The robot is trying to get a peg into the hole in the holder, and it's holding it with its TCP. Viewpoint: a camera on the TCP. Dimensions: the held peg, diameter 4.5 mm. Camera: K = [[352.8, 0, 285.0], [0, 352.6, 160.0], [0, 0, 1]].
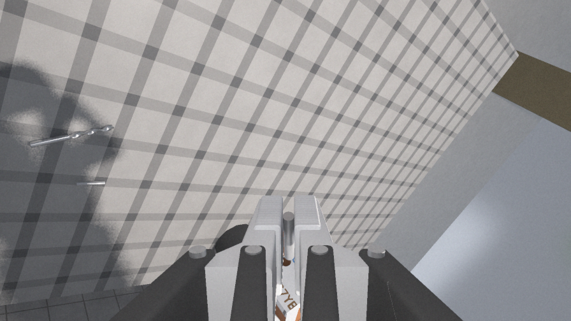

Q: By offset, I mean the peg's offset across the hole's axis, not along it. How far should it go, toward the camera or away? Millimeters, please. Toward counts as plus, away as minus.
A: -1.7 mm
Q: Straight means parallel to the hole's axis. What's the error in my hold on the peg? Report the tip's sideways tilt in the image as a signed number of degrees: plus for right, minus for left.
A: 6°
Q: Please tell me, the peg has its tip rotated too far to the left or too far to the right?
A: Too far to the right.
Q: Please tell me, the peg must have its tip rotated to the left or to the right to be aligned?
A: To the left.
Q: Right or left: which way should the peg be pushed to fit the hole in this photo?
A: It should be pushed to the left.
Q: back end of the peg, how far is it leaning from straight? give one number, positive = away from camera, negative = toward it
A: +5°
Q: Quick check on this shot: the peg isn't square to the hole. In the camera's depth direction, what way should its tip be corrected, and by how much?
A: Away from the camera, 5°
